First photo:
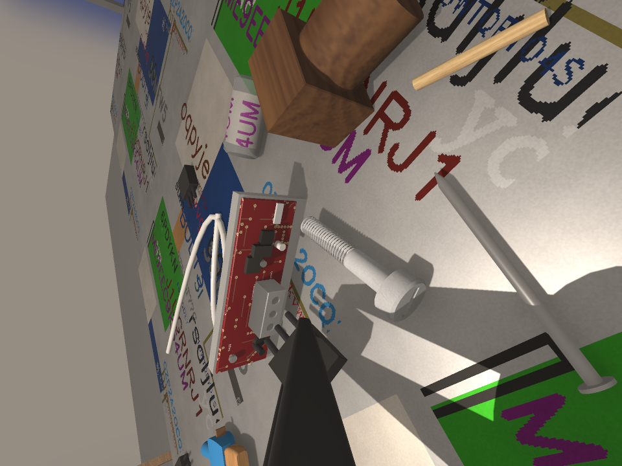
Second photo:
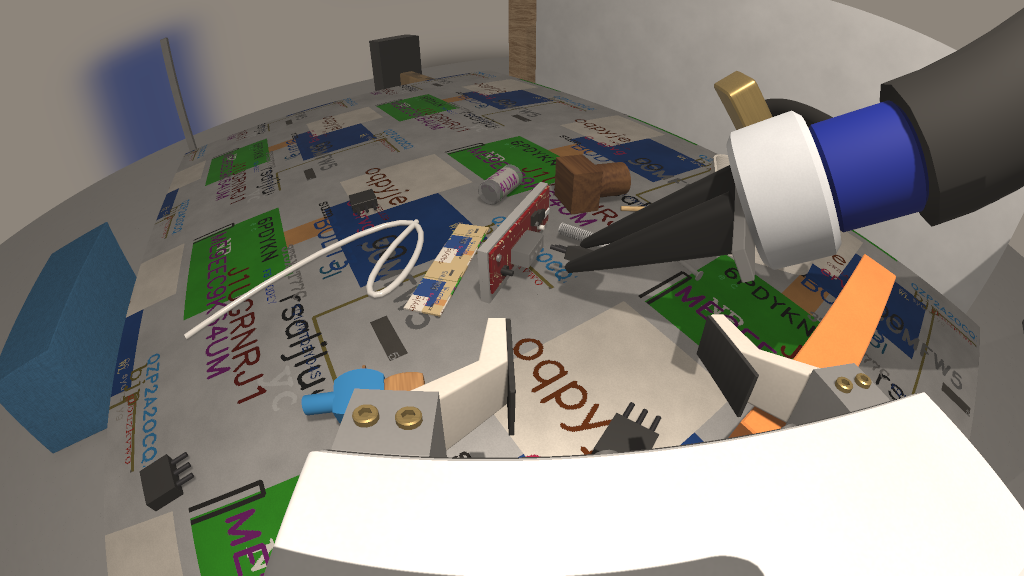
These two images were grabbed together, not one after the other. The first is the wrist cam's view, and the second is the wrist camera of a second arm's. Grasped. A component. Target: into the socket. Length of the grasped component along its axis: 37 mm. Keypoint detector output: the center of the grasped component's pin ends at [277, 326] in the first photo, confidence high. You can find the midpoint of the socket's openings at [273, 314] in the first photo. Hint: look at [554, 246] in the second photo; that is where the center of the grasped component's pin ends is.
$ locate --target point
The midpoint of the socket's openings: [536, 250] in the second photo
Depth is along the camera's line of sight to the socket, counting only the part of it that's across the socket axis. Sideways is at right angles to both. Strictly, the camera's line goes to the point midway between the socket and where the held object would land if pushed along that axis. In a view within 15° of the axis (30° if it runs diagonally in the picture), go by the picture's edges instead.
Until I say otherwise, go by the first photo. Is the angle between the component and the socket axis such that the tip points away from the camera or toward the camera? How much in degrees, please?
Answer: toward, 4°
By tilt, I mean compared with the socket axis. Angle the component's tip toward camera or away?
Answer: away
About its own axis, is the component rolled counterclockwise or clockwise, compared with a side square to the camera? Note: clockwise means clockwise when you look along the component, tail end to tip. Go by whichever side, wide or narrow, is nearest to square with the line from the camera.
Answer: counterclockwise
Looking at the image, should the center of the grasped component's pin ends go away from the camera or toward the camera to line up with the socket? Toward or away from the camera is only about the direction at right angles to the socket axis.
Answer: away
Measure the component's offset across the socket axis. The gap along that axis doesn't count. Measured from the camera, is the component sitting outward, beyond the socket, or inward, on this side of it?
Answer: Inward
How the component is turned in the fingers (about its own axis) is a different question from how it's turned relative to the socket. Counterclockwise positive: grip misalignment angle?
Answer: -32°
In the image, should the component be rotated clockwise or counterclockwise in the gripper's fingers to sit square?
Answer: counterclockwise
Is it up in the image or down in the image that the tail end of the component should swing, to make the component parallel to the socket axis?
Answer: up
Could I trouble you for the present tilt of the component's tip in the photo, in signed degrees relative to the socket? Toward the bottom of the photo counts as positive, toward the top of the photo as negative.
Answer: -4°
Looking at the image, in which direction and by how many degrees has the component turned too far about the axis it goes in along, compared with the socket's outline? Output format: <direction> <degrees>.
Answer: clockwise 32
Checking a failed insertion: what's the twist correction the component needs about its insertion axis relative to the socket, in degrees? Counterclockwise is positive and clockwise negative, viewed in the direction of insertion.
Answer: 32°
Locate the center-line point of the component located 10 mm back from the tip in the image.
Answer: [288, 340]
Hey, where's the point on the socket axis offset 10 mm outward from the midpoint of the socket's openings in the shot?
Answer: [283, 324]
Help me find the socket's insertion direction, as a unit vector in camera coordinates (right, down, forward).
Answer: [-0.61, -0.33, 0.73]
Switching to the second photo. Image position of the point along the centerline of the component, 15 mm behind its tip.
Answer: [575, 253]
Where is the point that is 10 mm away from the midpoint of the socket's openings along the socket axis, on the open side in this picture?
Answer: [549, 254]
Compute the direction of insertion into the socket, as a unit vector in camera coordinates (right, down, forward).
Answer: [-0.91, -0.27, 0.32]
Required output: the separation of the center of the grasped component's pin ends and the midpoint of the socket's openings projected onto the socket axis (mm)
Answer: 13 mm
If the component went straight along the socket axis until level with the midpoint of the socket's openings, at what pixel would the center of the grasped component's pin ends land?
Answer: [537, 242]
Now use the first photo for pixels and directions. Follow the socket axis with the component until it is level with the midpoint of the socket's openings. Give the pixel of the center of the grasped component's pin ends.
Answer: [263, 313]
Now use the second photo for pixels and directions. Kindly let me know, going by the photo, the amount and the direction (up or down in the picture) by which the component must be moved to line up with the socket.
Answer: Down, 6 mm
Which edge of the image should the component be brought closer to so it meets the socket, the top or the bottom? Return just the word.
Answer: bottom
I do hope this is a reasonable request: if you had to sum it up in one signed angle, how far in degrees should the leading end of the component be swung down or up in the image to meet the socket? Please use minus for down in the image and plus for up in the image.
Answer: -3°
